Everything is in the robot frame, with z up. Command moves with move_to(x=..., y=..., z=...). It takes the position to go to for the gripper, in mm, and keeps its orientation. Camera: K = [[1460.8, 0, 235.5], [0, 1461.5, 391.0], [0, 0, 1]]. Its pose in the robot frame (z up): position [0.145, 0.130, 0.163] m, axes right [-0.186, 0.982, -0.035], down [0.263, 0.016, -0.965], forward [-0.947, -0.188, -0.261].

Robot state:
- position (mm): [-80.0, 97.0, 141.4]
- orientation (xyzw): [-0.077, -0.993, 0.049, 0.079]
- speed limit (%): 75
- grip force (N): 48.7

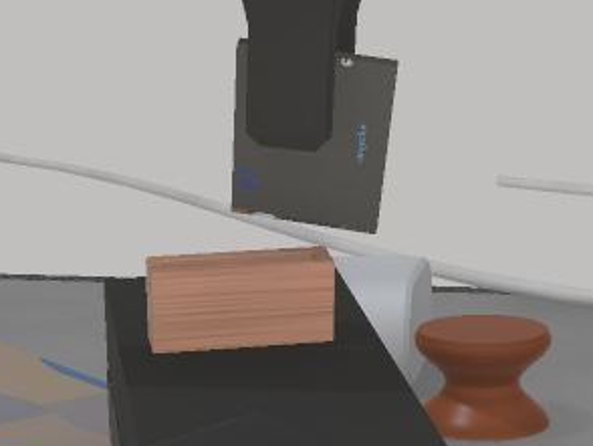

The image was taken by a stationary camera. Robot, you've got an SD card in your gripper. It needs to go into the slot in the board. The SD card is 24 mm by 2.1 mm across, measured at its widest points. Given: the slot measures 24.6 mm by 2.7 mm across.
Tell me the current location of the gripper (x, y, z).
[-80.0, 97.0, 141.4]
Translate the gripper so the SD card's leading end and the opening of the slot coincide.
move_to(x=-72.3, y=87.6, z=136.3)
